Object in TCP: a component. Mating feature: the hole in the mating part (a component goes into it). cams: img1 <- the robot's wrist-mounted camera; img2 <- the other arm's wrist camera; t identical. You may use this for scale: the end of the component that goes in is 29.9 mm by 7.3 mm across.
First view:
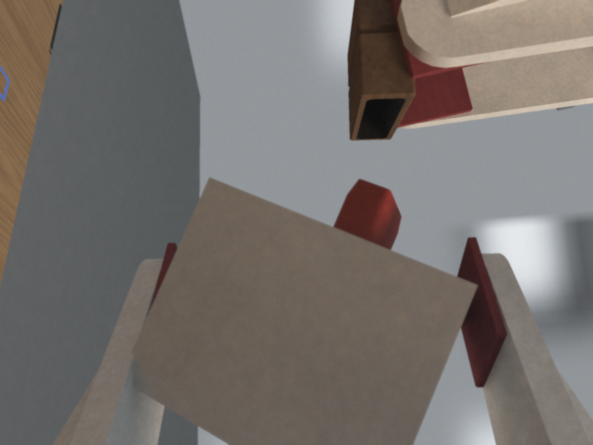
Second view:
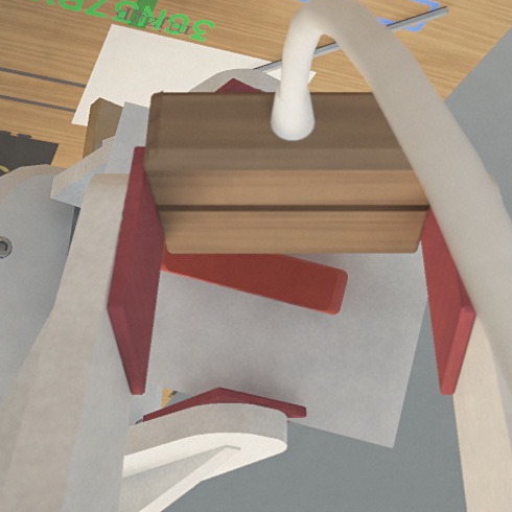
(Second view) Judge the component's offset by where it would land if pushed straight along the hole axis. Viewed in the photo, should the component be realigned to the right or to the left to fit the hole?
Right
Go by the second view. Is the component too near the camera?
No
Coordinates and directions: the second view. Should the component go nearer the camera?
Yes
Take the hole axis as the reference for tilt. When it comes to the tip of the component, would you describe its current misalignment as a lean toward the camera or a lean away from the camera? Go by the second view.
Toward
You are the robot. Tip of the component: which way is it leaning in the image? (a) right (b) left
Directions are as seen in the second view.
b
